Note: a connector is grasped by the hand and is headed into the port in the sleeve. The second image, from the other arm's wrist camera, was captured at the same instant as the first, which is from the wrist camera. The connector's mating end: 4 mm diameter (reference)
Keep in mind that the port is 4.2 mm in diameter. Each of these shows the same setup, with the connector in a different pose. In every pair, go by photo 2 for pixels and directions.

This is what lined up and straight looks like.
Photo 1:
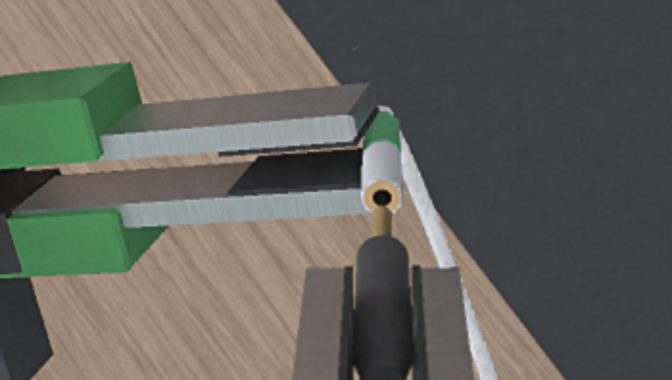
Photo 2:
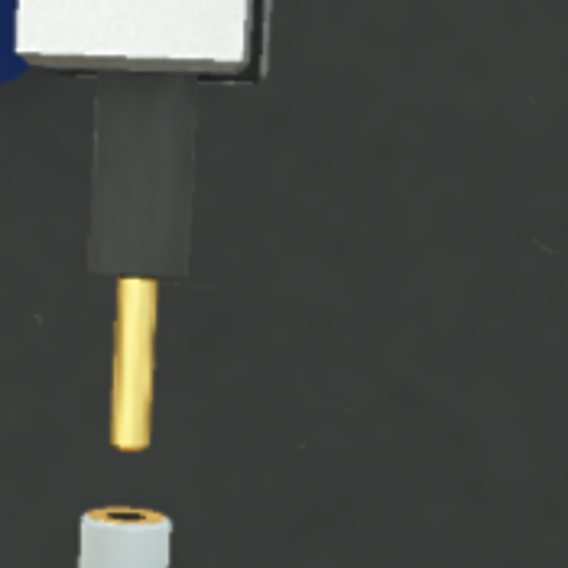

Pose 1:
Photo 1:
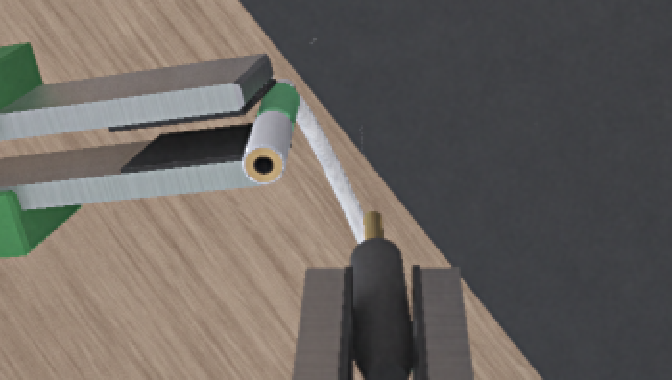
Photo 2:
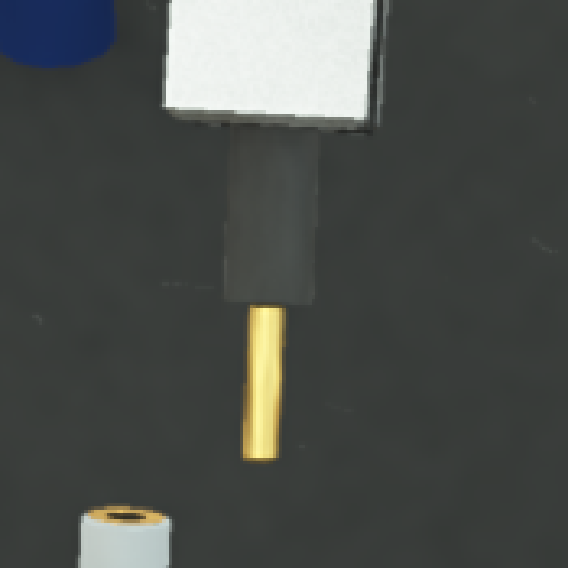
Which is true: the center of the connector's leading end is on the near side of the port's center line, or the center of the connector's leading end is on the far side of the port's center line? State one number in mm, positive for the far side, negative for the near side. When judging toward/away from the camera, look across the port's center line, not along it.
20.6
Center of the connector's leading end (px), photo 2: (260, 461)
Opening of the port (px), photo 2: (126, 516)
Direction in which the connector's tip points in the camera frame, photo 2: [-0.04, 1.00, 0.03]

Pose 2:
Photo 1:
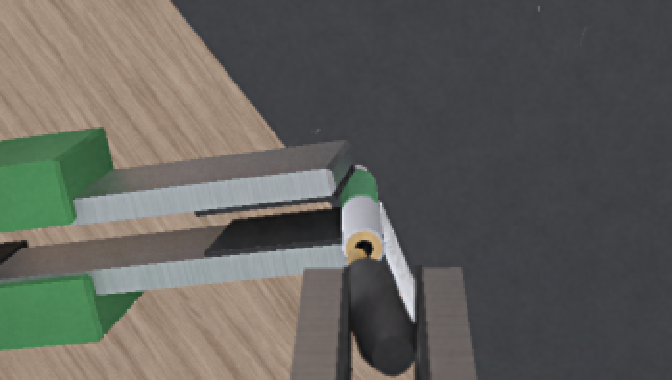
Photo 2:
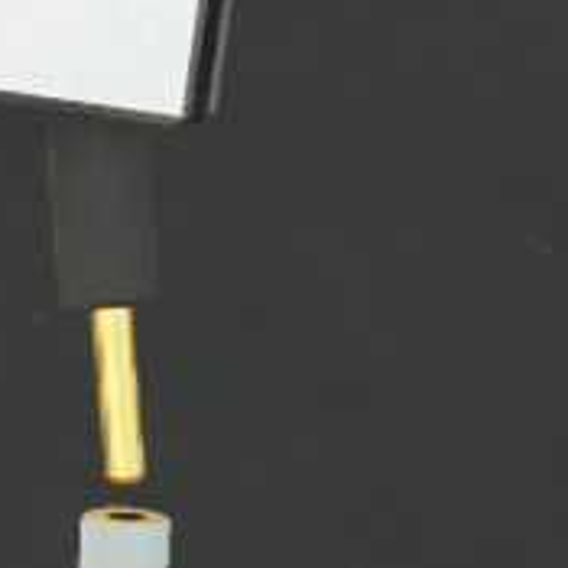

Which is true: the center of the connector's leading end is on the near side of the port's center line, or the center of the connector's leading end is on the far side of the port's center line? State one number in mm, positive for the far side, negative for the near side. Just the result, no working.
-1.8
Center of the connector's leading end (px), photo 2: (125, 481)
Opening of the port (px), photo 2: (126, 516)
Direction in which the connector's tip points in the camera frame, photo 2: [0.09, 1.00, -0.02]
